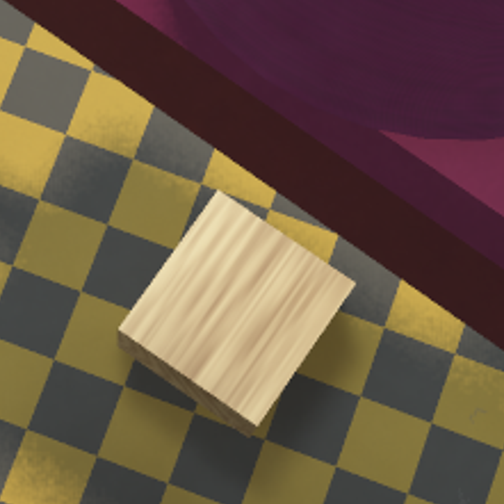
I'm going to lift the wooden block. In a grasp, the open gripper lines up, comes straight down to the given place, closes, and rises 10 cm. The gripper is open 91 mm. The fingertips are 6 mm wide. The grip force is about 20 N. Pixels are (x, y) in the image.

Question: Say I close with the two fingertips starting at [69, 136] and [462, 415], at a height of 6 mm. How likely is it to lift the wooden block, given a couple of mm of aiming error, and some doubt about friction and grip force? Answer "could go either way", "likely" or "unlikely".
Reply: likely
